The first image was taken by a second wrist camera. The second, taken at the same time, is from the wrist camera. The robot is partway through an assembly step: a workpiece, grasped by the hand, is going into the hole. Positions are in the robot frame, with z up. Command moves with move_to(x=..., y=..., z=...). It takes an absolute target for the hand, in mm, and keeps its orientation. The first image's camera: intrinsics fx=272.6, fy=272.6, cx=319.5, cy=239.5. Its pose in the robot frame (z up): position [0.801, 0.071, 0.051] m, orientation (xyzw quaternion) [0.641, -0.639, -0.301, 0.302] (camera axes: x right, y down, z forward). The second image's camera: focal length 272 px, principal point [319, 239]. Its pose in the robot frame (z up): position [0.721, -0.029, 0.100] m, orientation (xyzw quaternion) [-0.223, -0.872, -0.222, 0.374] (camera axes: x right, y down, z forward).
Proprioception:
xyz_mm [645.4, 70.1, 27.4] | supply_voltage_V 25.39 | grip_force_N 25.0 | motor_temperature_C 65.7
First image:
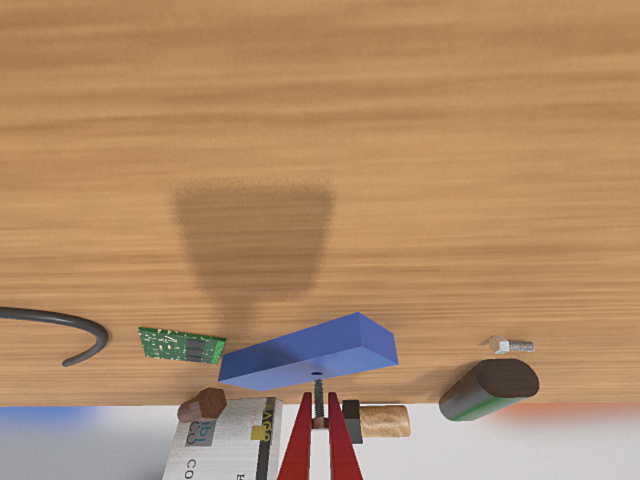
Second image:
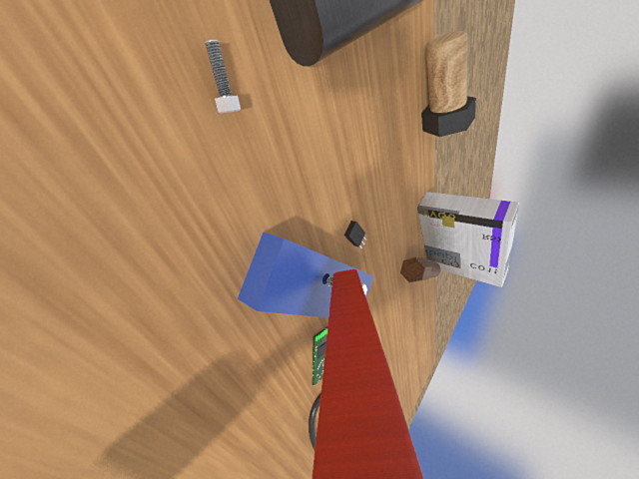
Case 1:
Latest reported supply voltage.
25.39 V
